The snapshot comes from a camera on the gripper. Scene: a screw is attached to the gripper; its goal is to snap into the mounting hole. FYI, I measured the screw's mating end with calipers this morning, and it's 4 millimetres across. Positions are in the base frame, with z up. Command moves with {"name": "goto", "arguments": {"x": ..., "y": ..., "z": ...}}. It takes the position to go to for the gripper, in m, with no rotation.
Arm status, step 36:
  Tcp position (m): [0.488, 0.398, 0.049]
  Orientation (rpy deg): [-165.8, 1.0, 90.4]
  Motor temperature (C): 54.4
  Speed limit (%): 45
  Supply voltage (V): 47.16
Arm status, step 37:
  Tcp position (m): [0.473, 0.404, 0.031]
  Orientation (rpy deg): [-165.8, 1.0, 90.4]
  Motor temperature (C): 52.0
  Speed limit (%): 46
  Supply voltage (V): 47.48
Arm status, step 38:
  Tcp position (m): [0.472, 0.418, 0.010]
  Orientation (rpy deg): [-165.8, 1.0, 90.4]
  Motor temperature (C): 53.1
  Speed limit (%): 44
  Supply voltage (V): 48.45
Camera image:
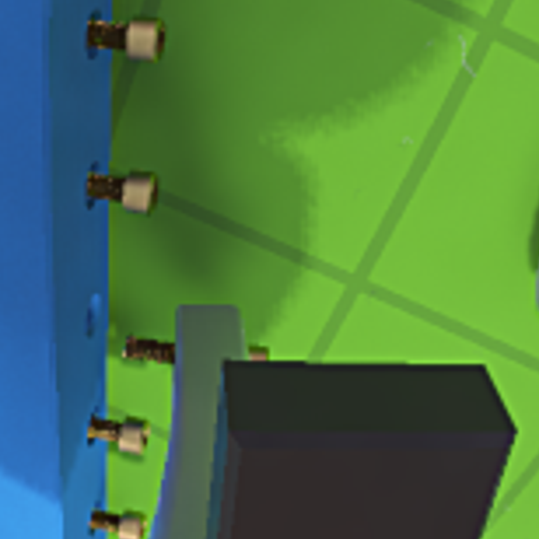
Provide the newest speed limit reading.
44%
